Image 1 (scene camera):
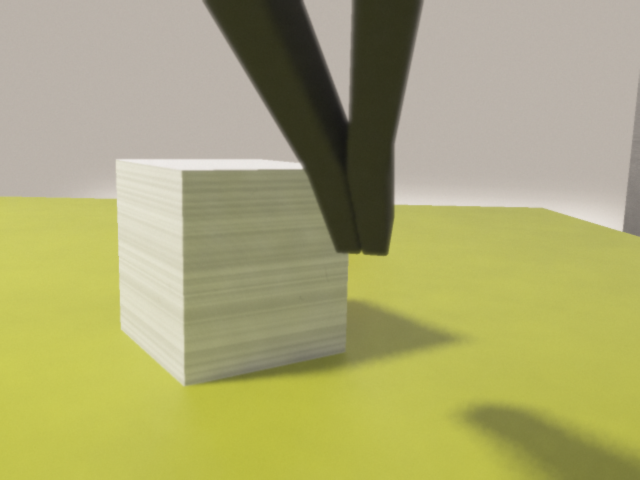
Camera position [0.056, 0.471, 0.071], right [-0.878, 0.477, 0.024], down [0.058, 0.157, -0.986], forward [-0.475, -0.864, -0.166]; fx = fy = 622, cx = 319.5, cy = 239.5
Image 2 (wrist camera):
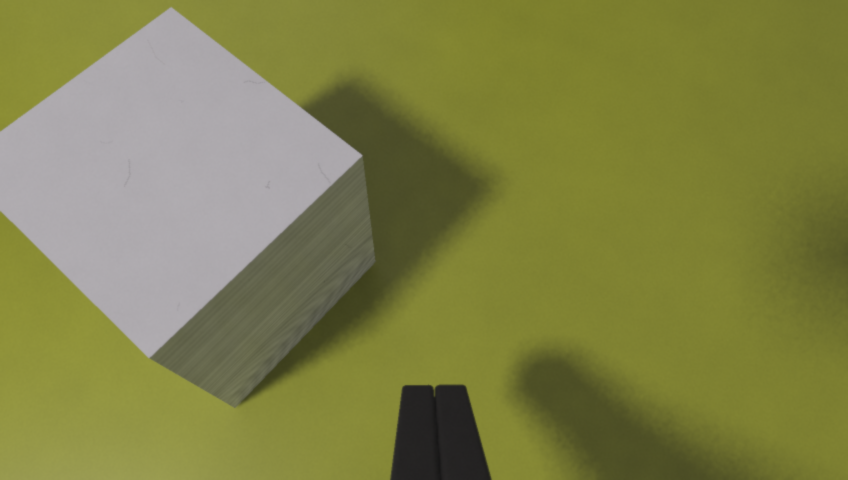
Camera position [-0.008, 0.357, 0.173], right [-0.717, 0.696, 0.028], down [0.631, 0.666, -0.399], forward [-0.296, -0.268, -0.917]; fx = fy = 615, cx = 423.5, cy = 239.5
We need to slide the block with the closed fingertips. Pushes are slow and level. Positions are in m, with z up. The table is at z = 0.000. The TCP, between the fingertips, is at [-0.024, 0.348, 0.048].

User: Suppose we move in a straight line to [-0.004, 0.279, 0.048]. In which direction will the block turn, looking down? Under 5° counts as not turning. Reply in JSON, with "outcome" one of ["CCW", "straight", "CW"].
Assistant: {"outcome": "CW"}

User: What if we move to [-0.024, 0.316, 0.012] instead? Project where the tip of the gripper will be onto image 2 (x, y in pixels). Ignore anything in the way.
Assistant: [343, 340]

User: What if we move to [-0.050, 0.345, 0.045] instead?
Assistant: [510, 317]

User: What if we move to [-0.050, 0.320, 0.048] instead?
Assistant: [428, 235]
